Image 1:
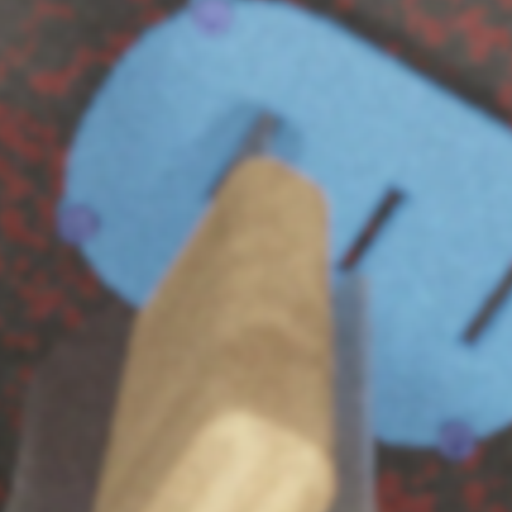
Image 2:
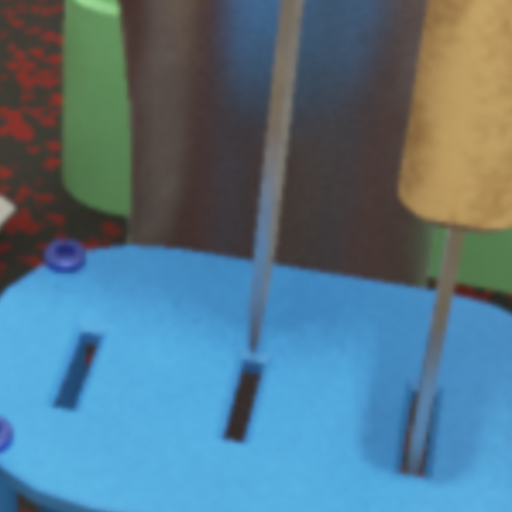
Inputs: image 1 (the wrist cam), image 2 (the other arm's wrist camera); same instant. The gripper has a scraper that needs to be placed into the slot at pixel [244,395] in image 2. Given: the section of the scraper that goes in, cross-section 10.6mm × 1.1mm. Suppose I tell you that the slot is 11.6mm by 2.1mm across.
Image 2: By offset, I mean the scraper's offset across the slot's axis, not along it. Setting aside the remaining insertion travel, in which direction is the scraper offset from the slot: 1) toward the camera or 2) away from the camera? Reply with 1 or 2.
2

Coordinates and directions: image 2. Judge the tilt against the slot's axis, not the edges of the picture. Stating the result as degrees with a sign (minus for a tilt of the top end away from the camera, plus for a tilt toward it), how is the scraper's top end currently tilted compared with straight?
-2°

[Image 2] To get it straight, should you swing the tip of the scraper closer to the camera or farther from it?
farther

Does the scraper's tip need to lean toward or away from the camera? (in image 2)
It needs to lean away from the camera.
